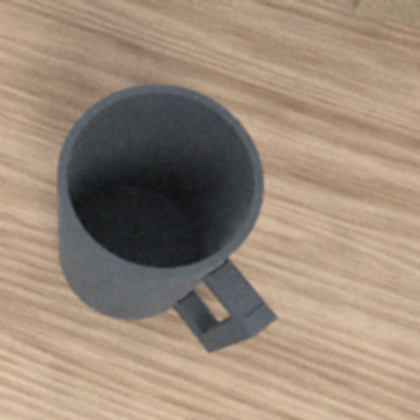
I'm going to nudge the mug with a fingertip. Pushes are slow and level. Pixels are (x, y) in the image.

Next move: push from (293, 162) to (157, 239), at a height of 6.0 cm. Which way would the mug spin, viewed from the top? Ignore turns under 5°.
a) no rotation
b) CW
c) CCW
b
